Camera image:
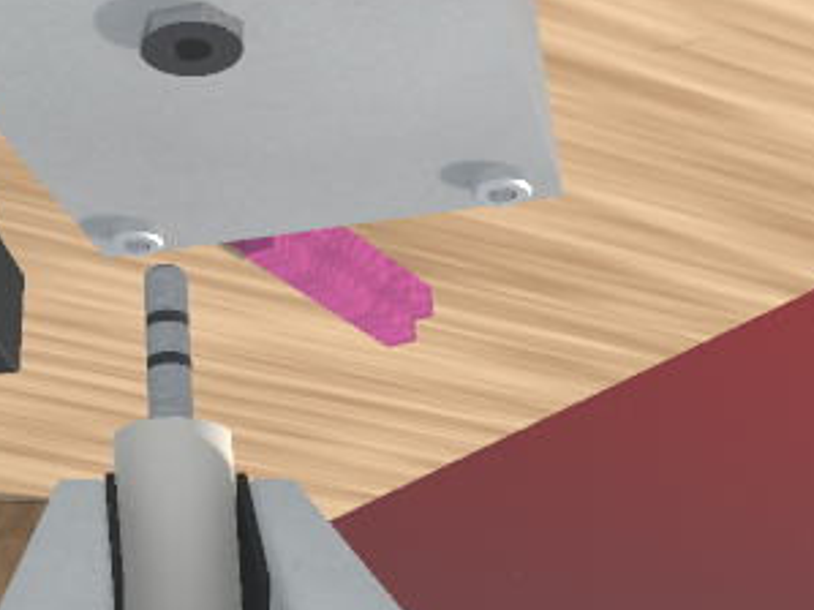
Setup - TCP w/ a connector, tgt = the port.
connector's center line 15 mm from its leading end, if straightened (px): (165, 450)
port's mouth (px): (191, 49)
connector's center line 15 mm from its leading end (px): (172, 450)
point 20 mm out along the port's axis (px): (194, 257)
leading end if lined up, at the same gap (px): (194, 268)
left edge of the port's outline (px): (170, 49)
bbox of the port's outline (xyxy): [170, 38, 212, 60]
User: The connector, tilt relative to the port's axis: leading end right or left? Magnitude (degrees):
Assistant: 2° left
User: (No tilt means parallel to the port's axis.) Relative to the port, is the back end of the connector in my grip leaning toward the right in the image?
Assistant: Yes
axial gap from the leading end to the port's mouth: 20.9 mm
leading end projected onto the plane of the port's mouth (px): (164, 52)
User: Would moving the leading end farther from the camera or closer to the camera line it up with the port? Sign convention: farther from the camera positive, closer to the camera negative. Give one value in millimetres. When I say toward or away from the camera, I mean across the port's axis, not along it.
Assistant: -0.4
